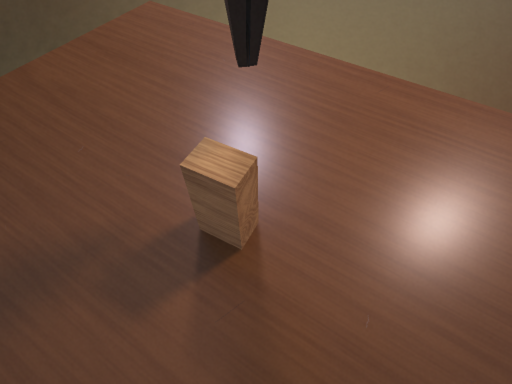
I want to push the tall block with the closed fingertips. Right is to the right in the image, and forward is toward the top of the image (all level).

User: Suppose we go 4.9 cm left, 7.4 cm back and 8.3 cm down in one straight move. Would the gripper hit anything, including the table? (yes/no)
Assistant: yes
